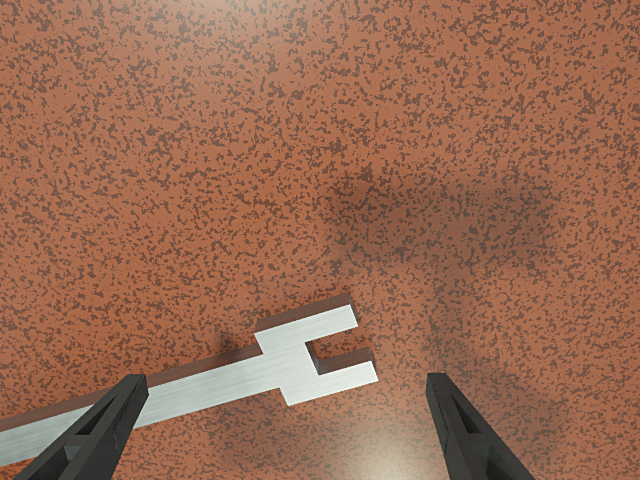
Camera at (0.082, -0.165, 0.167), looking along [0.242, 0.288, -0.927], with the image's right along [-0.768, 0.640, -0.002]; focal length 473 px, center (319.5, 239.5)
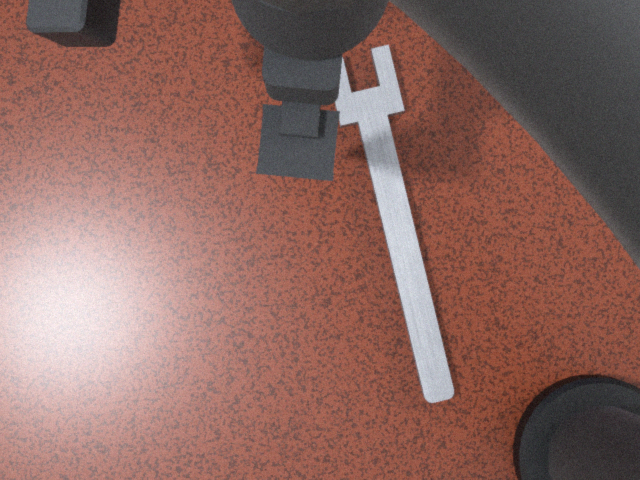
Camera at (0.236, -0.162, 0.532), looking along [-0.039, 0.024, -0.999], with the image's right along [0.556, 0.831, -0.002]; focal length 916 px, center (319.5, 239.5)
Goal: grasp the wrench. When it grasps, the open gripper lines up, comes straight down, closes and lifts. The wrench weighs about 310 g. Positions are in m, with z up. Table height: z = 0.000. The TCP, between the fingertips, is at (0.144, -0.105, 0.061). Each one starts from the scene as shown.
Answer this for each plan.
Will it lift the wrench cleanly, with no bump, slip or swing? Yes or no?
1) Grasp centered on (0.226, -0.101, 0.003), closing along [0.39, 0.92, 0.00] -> Yes
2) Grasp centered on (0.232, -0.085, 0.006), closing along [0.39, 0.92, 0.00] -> Yes
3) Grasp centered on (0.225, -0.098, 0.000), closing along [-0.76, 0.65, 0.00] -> No
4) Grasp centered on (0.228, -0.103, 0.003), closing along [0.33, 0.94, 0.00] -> Yes
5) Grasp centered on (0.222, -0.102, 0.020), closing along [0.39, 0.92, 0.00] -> No
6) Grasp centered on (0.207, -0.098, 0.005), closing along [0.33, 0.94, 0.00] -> Yes
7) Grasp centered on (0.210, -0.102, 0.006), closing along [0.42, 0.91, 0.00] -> Yes
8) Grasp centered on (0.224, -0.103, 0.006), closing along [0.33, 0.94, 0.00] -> Yes
